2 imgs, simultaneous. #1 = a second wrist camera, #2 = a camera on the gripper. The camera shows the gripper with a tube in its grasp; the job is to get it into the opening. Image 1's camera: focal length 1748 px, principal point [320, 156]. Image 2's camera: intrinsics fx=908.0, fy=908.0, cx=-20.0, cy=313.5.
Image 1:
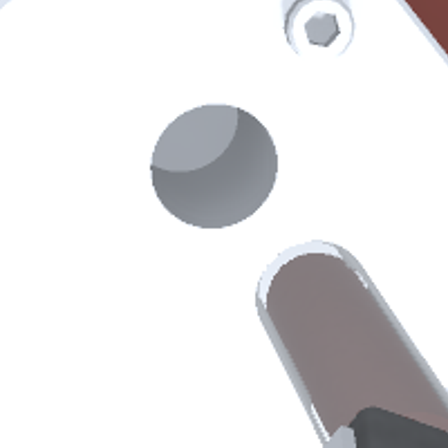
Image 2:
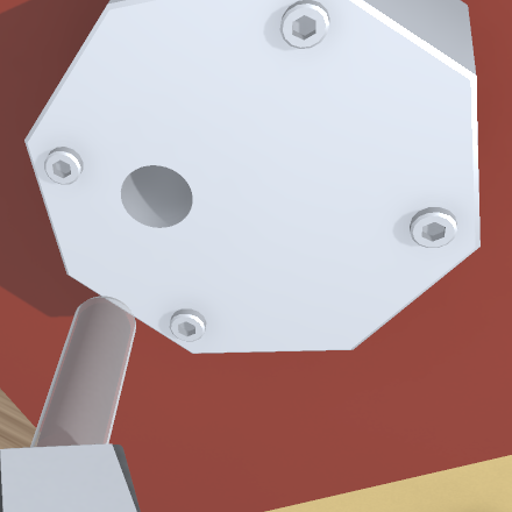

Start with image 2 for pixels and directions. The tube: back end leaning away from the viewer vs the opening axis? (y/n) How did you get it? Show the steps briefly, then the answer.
If it were straight, the tube would be seen about 41° from end-on
It's seen about 37° from end-on
Its back end leans 41 - 37 = 4° toward the viewer, so its tip points away from the viewer
Final answer: no
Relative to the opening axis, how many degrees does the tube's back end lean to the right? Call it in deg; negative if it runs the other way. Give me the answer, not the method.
3
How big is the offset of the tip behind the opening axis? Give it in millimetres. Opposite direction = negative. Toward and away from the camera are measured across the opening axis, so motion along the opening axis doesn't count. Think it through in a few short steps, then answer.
Image 2: tip at [105, 319], opening at [156, 197]
Image 1: tip at [309, 289], opening at [214, 166]
Let g be the gap along the axis, d the offset away from image 2's camera, and s the offset to the right in image 2
s ≈ -0.3 mm
In image 2 it looks 18.3 mm out along the axis: 0.55 g + 0.84 d = 18.3
In image 1 it looks 11.8 mm out along the axis: 0.29 g - 0.89 d + 0.36 s = 11.8
Solving: g = 35.9 mm, d = -1.7 mm
Final answer: -1.7
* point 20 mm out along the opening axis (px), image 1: [252, 224]
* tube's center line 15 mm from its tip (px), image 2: [86, 387]
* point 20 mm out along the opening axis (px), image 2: [130, 263]
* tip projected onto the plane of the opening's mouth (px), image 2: [157, 189]
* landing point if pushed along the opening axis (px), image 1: [229, 172]
